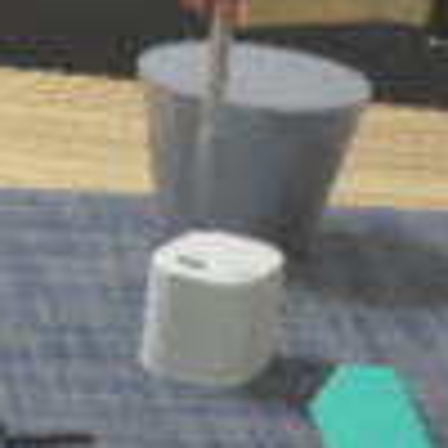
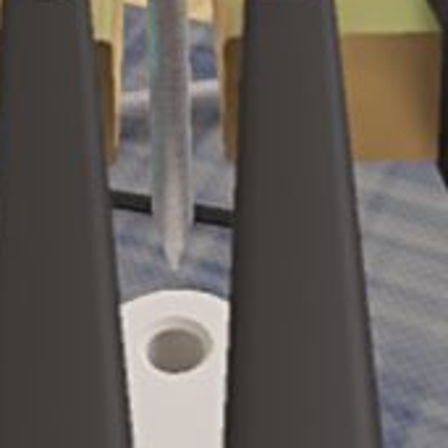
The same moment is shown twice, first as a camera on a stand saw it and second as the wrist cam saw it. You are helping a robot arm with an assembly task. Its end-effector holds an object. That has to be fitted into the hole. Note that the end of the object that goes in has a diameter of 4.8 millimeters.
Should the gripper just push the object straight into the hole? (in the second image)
Yes. It's lined up and straight, so push it straight in.

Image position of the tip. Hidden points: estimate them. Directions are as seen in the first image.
[200, 217]

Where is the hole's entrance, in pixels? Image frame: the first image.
[195, 261]

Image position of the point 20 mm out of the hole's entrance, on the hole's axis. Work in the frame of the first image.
[204, 183]

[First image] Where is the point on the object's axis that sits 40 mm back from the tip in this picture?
[219, 58]

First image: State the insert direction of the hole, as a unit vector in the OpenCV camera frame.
[-0.11, 0.95, 0.31]

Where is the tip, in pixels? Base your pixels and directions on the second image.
[173, 268]

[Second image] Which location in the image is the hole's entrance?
[174, 344]

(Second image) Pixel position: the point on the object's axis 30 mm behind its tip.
[168, 53]

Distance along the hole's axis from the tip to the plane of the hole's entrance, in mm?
11.4 mm

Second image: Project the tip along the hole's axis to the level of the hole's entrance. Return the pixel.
[175, 344]

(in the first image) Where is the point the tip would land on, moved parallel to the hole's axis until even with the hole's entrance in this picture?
[195, 261]
